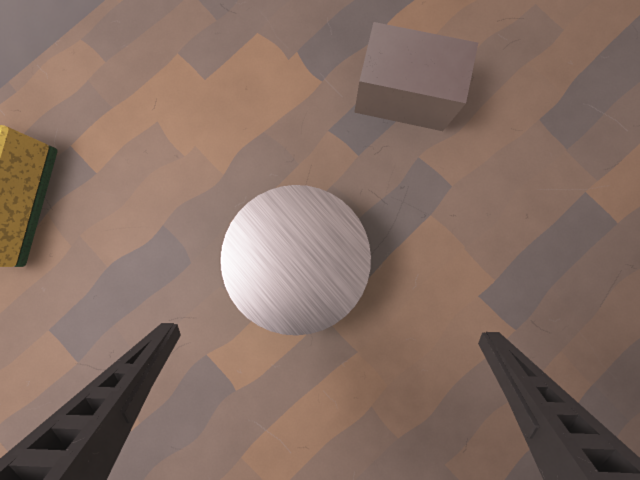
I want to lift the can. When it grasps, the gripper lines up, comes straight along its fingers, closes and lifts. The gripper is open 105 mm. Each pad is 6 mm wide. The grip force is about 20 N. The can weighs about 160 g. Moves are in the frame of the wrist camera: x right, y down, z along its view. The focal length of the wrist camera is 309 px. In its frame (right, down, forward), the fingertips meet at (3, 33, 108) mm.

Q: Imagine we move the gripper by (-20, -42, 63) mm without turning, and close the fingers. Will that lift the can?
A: No

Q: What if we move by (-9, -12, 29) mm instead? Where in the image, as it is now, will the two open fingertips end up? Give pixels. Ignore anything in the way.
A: (189, 284) and (425, 289)

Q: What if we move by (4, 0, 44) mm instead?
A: (227, 303) and (440, 309)
